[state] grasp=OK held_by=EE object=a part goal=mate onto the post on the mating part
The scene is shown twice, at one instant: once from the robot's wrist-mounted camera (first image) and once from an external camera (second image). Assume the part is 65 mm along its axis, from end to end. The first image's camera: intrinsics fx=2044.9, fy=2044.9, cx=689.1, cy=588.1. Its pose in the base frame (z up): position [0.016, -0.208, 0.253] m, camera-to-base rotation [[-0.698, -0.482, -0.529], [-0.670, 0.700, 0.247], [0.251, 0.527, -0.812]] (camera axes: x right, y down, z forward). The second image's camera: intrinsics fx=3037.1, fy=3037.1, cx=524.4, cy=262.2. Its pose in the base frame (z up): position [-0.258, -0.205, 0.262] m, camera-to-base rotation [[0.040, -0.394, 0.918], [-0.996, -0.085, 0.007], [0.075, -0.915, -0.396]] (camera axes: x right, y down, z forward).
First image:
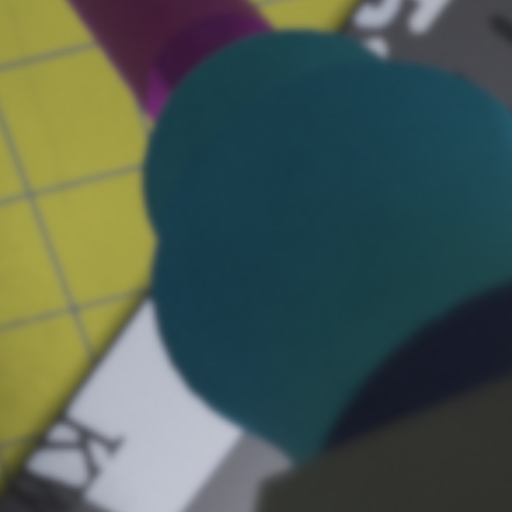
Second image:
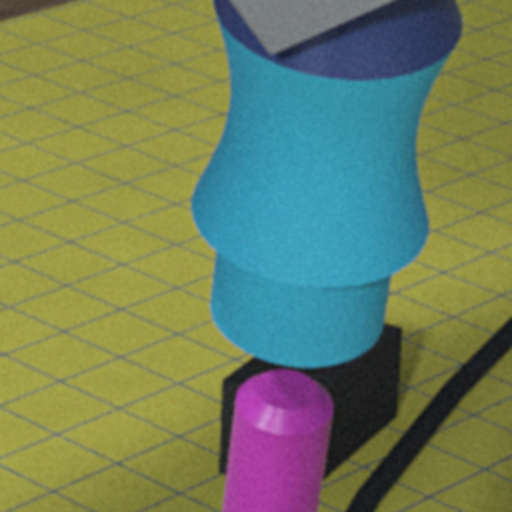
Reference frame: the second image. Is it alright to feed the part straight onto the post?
Yes. It's lined up and straight, so push it straight on.

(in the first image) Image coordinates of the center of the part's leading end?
(286, 168)

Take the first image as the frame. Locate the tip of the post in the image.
(234, 102)

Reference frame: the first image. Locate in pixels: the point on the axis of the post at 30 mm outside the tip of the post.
(441, 367)

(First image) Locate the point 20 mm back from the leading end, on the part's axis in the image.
(431, 353)

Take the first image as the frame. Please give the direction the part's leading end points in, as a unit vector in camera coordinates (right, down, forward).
[-0.46, -0.56, 0.69]

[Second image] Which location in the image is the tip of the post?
(286, 389)

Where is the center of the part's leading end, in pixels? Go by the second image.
(297, 313)

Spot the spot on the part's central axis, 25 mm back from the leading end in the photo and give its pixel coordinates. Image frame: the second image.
(329, 79)

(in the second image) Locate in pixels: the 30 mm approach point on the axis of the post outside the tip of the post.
(324, 116)

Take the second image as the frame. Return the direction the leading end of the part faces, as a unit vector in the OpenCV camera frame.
[-0.15, 0.79, 0.59]

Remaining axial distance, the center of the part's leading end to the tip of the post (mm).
8.7 mm

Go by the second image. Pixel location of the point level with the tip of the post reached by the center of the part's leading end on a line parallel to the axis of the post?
(286, 389)

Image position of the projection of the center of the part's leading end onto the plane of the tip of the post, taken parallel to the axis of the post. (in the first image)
(234, 102)
